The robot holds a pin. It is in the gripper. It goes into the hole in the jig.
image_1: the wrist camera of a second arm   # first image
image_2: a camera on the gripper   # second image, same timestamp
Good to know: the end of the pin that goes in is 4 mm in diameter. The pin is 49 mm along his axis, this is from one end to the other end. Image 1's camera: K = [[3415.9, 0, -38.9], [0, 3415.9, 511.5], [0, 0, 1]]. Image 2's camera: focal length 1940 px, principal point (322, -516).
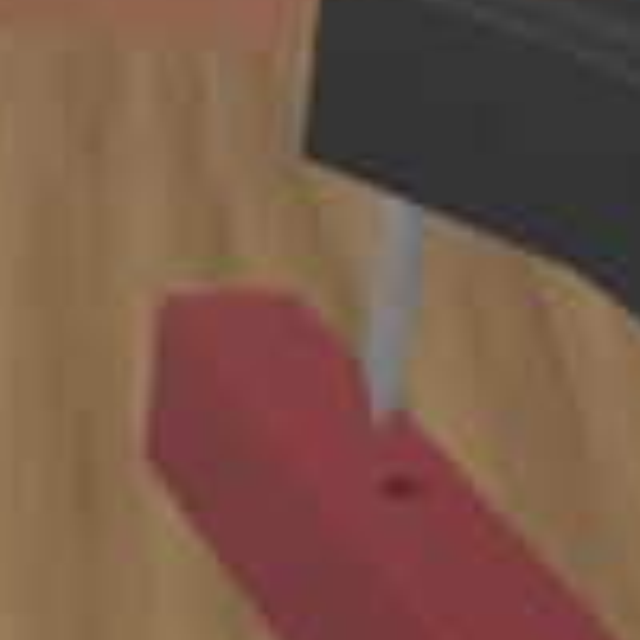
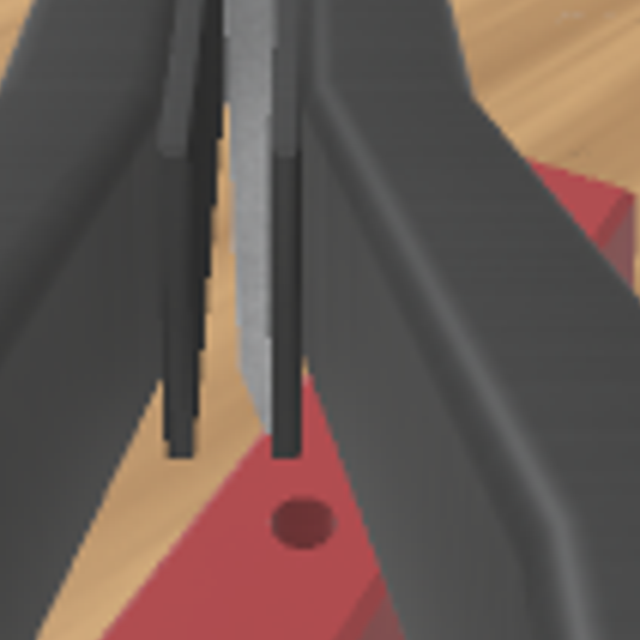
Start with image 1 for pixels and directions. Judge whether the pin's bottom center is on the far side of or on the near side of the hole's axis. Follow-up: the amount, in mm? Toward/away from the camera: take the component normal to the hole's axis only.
Near side, 0.8 mm
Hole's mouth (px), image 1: (406, 488)
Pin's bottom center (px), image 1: (380, 428)
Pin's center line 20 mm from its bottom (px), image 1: (404, 224)
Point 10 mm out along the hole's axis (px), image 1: (420, 389)
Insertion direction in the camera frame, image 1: [-0.07, 0.90, 0.42]
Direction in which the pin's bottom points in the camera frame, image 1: [-0.05, 0.90, 0.44]
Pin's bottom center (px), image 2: (269, 433)
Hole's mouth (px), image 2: (303, 522)
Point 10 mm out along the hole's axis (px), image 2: (303, 407)
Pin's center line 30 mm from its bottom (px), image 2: (255, 68)
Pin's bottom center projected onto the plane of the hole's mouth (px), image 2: (269, 501)
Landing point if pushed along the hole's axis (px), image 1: (372, 487)
